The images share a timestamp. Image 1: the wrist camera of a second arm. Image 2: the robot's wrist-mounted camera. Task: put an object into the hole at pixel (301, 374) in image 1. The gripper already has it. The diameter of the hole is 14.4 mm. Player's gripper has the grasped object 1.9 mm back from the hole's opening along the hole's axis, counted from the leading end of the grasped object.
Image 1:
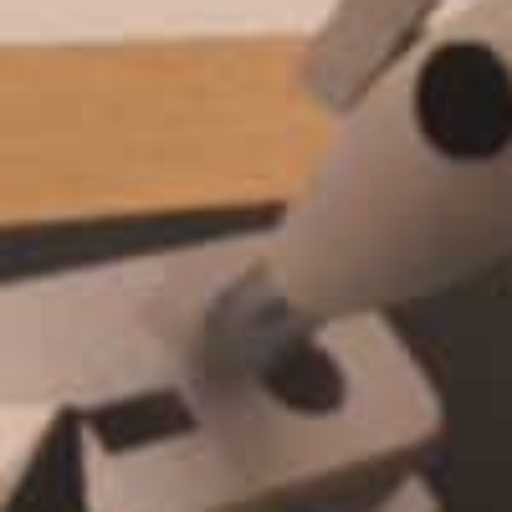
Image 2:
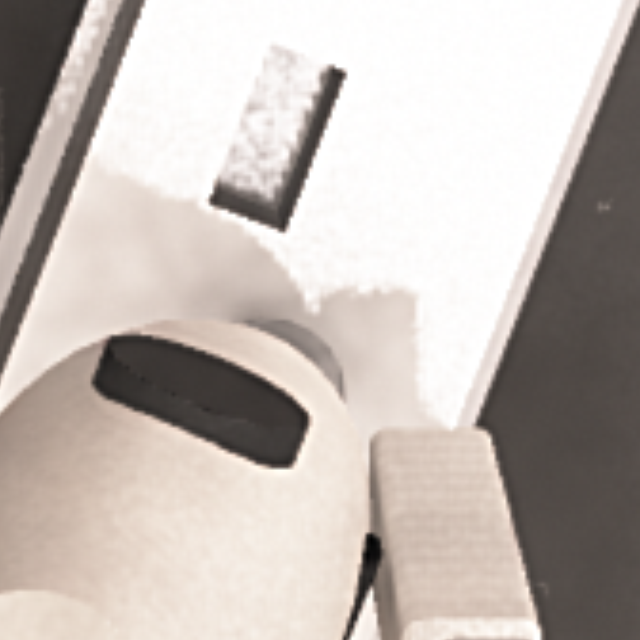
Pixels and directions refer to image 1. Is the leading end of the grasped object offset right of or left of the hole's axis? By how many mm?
10 mm left
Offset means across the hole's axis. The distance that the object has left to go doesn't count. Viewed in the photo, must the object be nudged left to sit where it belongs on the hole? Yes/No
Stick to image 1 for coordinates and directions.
No
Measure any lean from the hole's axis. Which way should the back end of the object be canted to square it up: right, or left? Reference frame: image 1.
It should be canted left.
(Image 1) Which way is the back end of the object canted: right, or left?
It's canted right.
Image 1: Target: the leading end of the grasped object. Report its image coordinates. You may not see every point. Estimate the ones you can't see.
(239, 335)
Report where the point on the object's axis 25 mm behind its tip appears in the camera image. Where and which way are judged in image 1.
(347, 246)
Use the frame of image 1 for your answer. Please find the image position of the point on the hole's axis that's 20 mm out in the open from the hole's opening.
(367, 287)
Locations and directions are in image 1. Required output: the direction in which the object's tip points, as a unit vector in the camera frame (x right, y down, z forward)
[-0.68, 0.49, 0.55]
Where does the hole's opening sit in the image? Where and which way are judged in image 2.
(163, 433)
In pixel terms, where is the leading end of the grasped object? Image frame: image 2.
(273, 389)
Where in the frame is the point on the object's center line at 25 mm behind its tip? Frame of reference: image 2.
(227, 452)
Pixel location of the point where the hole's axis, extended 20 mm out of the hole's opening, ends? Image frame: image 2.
(164, 484)
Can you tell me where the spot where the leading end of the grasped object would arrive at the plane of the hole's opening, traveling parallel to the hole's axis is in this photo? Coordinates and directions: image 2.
(272, 385)
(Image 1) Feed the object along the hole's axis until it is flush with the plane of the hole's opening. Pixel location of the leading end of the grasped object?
(233, 343)
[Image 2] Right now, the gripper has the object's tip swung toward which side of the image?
Right
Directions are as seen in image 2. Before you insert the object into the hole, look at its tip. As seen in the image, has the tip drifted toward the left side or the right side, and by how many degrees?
The right side, 11 degrees
